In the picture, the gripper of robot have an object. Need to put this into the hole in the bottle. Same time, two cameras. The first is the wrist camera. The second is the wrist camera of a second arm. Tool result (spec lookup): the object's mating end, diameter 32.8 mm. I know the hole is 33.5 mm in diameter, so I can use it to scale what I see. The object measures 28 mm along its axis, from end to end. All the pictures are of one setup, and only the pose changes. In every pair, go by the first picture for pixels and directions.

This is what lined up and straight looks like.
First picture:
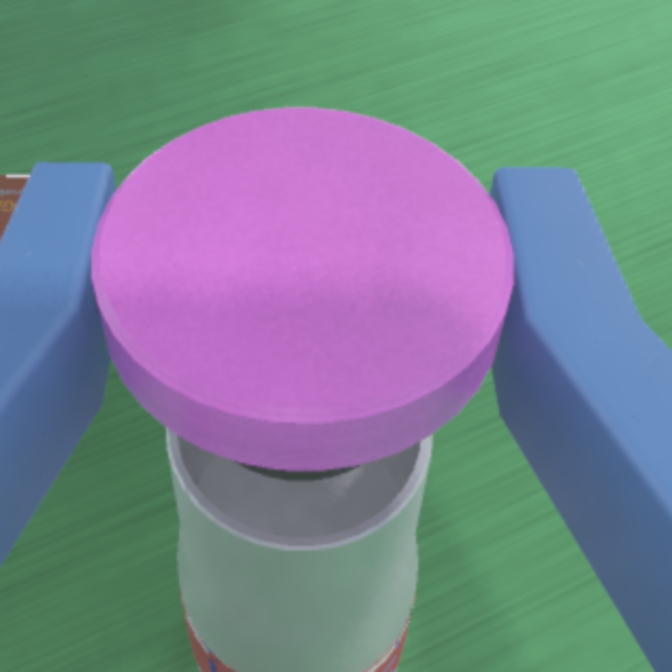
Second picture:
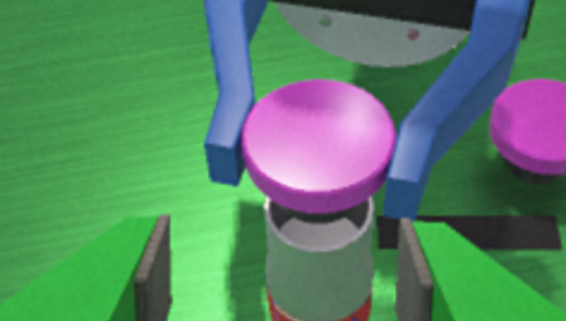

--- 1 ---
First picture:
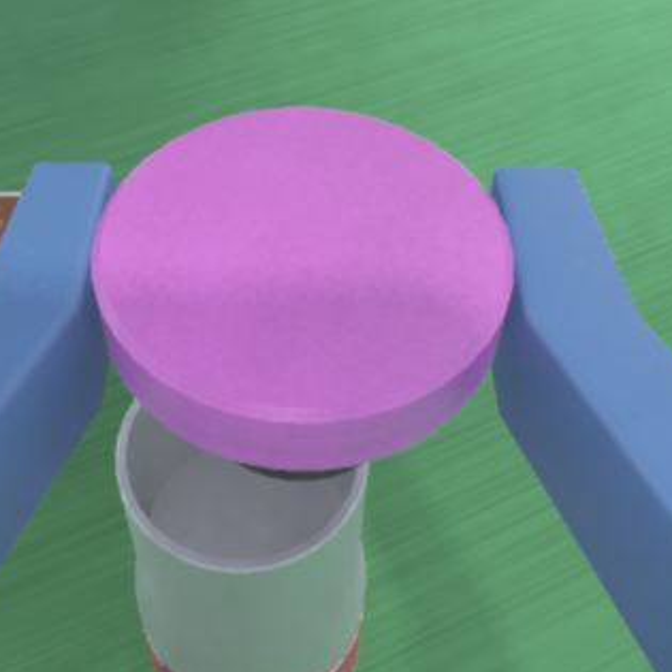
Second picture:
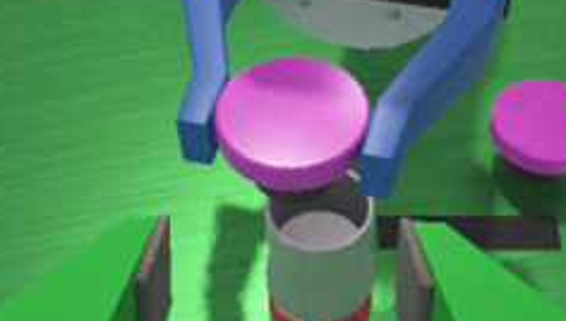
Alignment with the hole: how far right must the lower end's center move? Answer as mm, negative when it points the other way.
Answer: -8.0
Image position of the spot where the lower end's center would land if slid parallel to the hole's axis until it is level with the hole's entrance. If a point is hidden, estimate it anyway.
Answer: [298, 449]

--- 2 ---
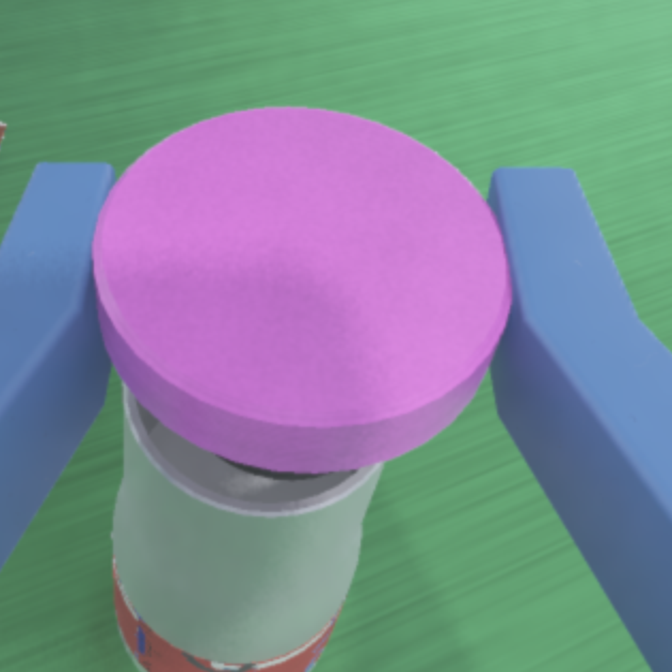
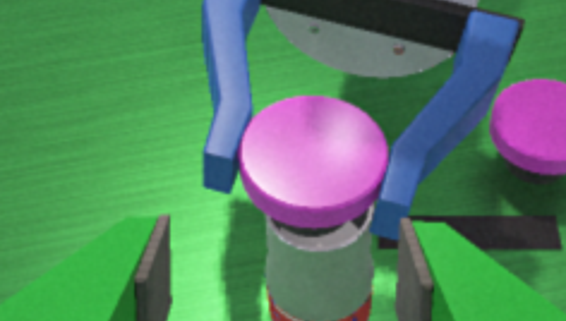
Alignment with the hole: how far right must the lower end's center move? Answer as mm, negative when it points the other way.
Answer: -2.8
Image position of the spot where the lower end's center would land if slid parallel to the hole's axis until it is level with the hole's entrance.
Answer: [284, 383]
